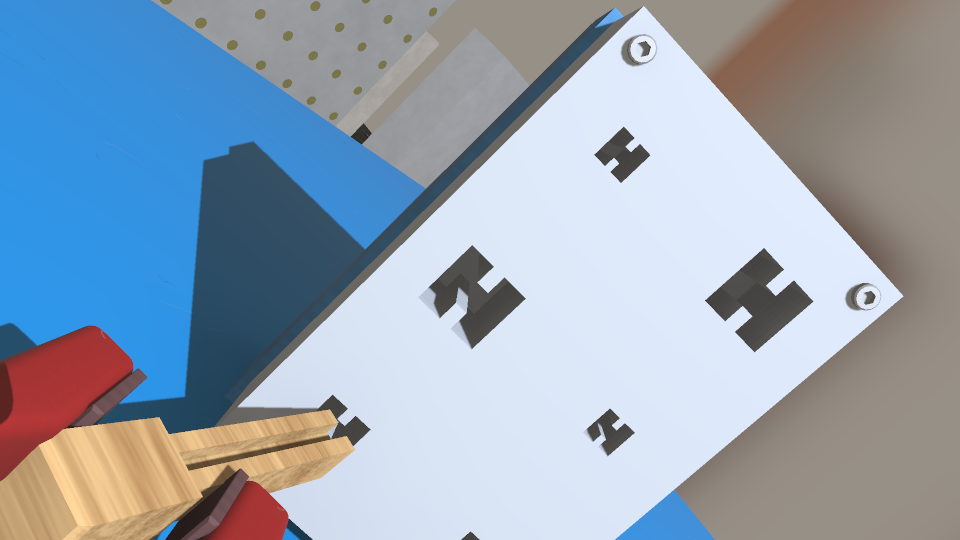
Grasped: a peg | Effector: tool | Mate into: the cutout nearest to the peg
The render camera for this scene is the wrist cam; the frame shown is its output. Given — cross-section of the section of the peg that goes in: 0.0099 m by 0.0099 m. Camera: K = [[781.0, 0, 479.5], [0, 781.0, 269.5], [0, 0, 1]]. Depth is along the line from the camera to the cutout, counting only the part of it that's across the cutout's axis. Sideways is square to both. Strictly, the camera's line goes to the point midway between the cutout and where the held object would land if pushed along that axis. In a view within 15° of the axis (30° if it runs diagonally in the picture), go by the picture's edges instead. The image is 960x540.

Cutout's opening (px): (333, 429)
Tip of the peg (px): (326, 443)
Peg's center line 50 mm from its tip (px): (141, 485)
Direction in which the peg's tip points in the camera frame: [0.36, 0.08, 0.93]
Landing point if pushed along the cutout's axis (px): (329, 435)
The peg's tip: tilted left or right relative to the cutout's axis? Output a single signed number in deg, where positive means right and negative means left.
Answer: 26
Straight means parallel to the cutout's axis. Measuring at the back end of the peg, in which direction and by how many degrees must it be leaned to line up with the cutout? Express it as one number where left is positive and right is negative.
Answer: -26°
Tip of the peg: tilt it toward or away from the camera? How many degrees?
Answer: Toward, 7°
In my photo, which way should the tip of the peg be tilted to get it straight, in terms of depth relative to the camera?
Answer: Toward the camera
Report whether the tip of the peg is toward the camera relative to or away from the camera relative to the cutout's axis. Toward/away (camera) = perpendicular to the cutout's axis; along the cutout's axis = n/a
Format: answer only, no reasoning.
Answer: Away
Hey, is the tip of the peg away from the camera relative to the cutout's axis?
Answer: Yes
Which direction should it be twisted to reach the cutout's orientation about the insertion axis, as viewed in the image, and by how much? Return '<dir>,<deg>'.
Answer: counterclockwise,3
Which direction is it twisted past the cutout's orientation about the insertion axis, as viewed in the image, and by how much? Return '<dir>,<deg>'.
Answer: clockwise,3
